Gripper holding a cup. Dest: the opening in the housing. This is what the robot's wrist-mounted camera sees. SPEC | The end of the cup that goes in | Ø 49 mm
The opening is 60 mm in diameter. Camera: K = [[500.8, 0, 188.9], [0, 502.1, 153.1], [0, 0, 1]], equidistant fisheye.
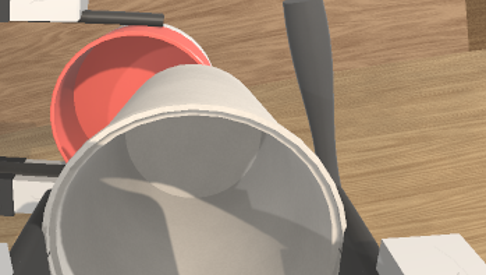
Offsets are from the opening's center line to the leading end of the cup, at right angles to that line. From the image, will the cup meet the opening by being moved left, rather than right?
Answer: Yes
